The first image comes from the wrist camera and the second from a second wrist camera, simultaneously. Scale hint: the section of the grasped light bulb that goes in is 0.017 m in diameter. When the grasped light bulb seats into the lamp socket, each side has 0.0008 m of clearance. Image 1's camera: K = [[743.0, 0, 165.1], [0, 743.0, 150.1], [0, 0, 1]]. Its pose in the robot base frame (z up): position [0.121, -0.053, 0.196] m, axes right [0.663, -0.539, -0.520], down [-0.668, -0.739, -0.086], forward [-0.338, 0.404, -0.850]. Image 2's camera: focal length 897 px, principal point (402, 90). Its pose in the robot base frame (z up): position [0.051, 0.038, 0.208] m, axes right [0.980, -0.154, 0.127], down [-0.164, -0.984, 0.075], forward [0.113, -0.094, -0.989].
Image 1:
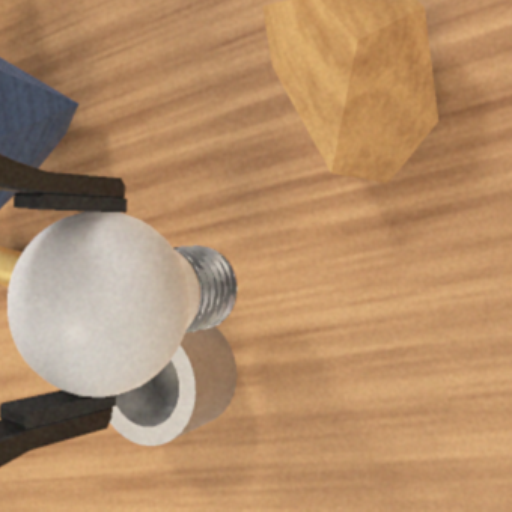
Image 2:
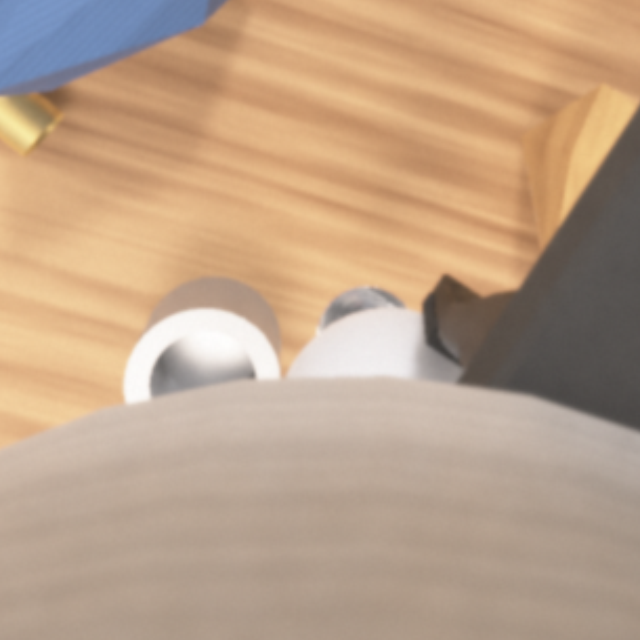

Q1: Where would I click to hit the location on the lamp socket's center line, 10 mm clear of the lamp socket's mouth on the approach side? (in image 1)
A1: (117, 392)

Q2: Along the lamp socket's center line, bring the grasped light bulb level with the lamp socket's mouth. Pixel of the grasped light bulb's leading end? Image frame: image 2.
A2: (362, 319)

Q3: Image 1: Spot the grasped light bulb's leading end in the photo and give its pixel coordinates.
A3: (203, 286)

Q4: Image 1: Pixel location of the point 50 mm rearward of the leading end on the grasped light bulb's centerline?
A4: (42, 309)

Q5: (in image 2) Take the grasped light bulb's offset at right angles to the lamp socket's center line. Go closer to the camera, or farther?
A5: Farther.

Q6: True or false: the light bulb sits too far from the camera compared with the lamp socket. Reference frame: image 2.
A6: False

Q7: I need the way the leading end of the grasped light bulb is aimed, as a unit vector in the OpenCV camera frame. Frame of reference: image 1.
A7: [0.52, 0.09, 0.85]

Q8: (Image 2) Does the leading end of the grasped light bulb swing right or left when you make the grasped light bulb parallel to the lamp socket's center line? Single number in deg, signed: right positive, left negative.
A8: 0

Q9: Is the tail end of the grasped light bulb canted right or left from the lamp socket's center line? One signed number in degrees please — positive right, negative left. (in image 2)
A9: 0

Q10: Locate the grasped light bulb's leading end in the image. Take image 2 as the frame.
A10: (365, 332)

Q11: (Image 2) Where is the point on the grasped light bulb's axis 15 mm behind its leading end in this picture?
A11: (373, 366)

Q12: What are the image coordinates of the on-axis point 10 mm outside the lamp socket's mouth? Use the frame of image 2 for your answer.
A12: (197, 408)

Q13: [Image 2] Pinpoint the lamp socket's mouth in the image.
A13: (203, 384)

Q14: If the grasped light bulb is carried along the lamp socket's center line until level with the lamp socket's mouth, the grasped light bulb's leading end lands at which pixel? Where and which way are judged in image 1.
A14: (218, 284)

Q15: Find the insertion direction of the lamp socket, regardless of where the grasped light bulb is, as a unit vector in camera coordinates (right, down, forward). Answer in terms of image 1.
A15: [0.52, 0.09, 0.85]

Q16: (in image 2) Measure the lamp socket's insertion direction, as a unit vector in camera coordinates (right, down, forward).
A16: [-0.13, -0.07, 0.99]

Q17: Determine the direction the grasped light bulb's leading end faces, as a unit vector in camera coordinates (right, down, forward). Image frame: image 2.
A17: [-0.13, -0.07, 0.99]

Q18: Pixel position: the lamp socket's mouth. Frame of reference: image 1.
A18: (143, 383)

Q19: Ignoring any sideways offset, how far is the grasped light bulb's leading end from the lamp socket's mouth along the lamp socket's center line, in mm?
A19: 7 mm

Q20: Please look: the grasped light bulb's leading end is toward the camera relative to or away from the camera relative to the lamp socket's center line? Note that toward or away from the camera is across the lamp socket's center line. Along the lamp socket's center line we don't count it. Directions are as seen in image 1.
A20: Toward

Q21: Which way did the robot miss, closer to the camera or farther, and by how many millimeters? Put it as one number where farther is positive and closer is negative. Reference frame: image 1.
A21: -24 mm

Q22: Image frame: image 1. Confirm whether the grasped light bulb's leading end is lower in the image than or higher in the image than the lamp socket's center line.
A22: Higher
